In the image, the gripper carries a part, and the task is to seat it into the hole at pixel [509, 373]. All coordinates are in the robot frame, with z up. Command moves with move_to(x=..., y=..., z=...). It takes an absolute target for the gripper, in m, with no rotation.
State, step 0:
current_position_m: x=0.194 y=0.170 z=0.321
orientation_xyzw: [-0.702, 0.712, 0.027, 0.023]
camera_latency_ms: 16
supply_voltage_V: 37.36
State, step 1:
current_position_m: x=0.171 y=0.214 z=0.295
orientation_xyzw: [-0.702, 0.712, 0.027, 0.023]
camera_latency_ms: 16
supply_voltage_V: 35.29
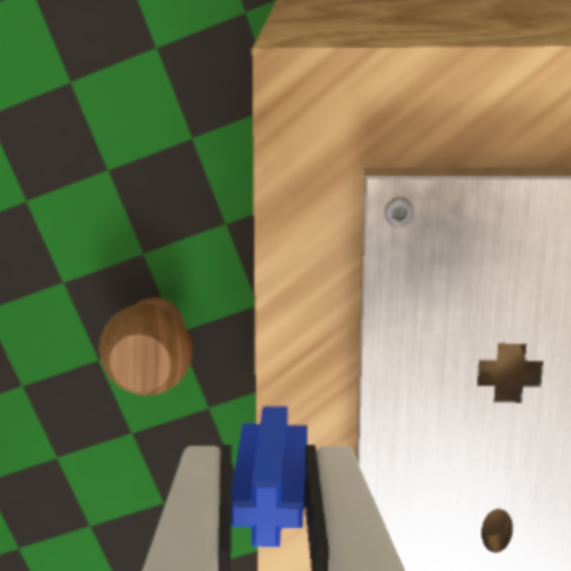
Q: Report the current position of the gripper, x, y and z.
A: x=0.171 y=0.214 z=0.295

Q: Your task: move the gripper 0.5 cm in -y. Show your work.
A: Now at x=0.171 y=0.214 z=0.295
Move by x=0.000 y=-0.005 z=0.000
x: 0.171 + 0.000 = 0.171
y: 0.214 - 0.005 = 0.209
z: 0.295 + 0.000 = 0.295
=> move_to(x=0.171, y=0.209, z=0.295)

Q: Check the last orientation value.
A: [-0.702, 0.712, 0.027, 0.023]

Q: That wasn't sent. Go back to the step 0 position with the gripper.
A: move_to(x=0.194, y=0.170, z=0.321)
